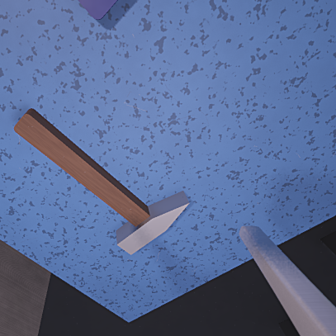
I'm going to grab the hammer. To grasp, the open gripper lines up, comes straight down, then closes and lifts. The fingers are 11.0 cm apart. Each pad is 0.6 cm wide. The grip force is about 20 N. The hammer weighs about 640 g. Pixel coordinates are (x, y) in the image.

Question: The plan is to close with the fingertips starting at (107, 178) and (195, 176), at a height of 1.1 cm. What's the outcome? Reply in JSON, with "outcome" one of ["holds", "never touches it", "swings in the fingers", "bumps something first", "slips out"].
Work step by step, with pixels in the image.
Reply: Way in: a finger hits the hammer at (107, 182).
Answer: {"outcome": "bumps something first"}
